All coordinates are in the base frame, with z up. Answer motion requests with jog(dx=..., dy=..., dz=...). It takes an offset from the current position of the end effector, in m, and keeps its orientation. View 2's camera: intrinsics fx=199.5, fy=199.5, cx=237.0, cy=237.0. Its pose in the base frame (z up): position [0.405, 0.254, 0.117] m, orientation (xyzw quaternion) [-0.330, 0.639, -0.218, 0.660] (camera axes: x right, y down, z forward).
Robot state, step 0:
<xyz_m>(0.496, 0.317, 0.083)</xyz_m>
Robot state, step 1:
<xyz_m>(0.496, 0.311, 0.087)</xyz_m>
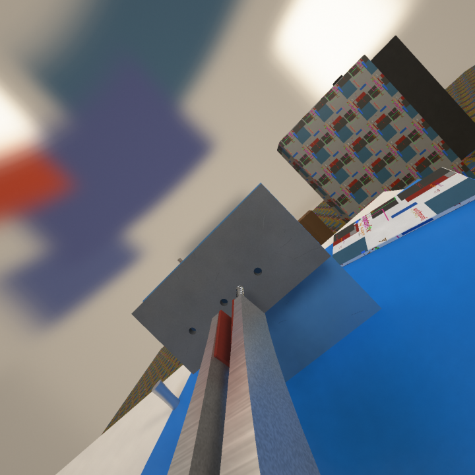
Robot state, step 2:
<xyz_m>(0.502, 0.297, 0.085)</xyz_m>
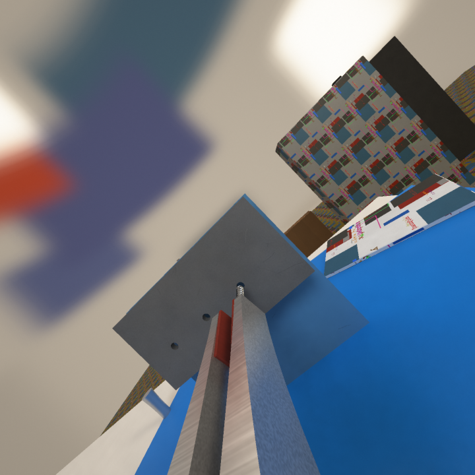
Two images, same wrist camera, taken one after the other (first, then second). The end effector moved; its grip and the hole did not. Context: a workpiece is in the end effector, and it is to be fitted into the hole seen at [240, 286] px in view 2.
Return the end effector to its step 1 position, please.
jog(dx=-0.006, dy=0.014, dz=0.002)
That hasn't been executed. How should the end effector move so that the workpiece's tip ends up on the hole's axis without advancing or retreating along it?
jog(dx=0.000, dy=0.000, dz=0.000)
